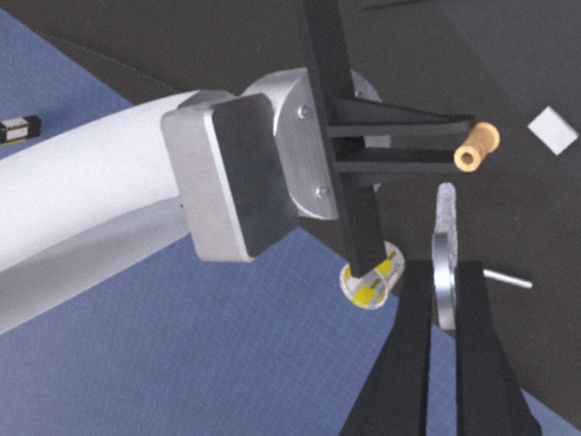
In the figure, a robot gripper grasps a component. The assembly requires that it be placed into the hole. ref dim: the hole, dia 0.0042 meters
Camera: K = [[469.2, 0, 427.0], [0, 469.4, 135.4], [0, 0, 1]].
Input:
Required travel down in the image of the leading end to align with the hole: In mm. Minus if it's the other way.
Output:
5.9

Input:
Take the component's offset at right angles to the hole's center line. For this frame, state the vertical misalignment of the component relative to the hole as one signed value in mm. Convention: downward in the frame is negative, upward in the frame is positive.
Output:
+5.9 mm
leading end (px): [446, 190]
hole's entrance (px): [467, 158]
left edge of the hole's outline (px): [460, 158]
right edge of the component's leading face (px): [454, 190]
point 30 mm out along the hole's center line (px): [437, 195]
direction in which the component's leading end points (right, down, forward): [0.05, -0.28, 0.96]
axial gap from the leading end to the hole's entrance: 39.1 mm
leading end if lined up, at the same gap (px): [426, 210]
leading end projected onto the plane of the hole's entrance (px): [483, 142]
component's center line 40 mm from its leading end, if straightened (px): [370, 287]
